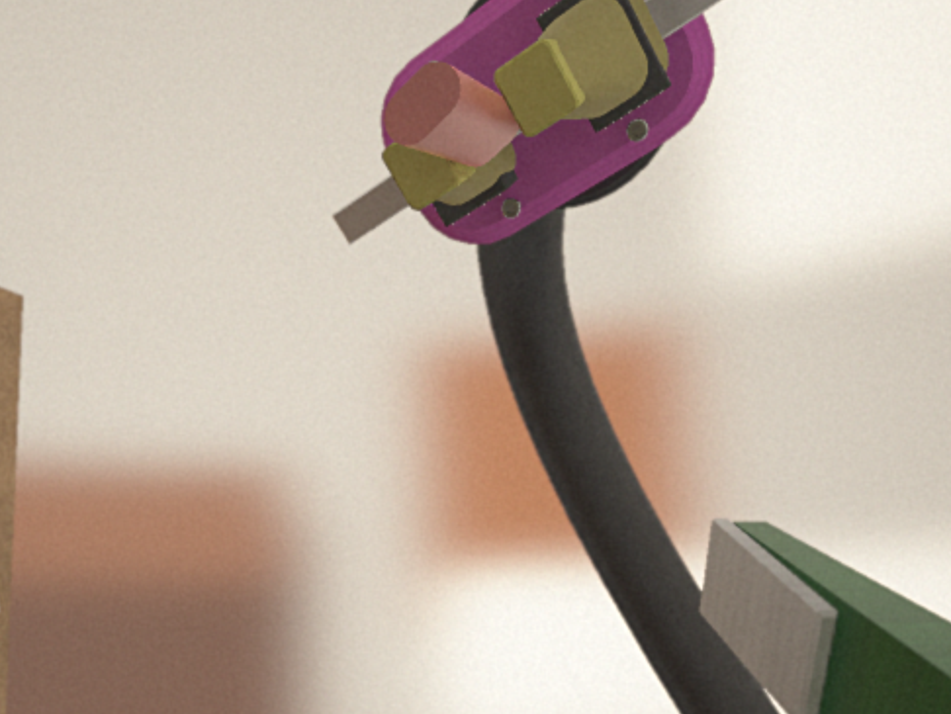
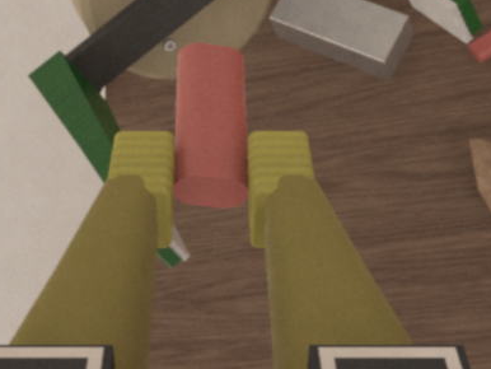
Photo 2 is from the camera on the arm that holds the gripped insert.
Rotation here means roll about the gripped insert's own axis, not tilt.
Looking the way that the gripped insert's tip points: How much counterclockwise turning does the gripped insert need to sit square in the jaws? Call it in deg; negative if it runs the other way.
+10
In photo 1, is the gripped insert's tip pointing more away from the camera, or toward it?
Toward
